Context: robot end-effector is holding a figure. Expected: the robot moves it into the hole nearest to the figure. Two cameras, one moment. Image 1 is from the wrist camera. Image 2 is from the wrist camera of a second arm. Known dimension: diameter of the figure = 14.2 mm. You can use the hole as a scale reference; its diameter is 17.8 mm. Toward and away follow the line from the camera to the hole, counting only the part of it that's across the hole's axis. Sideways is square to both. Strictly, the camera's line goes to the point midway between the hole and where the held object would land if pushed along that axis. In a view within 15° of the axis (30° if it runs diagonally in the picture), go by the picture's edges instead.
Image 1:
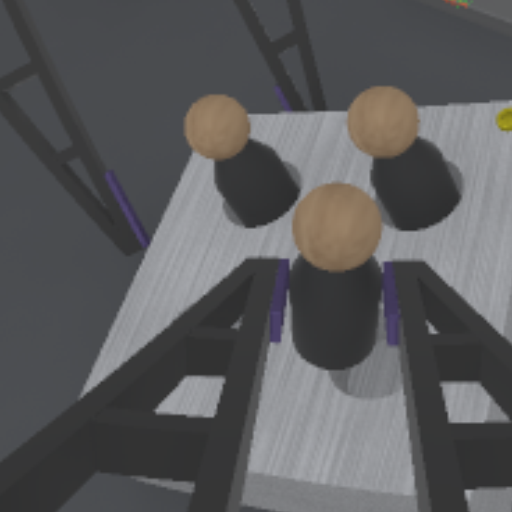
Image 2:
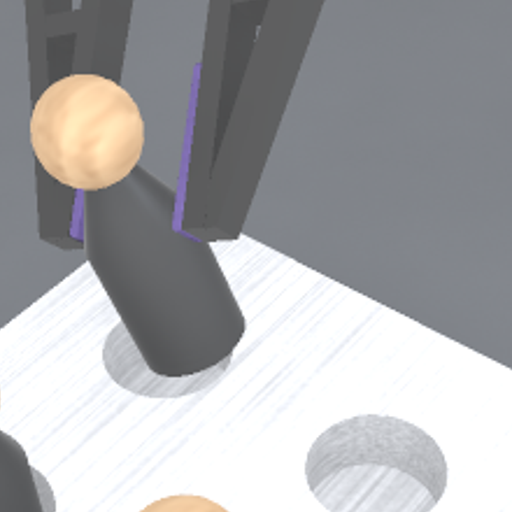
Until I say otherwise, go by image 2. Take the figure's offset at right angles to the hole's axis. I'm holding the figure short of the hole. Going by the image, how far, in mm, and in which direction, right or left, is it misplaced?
3.9 mm, right
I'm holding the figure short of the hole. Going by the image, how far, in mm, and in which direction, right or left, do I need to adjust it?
3.9 mm, left
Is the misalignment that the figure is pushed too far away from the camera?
No
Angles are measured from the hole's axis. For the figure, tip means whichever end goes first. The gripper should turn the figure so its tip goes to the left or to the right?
So the tip goes to the left.
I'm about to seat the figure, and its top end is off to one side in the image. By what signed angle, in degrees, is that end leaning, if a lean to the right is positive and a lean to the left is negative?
-18°
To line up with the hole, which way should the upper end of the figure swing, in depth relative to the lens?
Toward the lens
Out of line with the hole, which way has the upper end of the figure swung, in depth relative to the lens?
Away from the lens
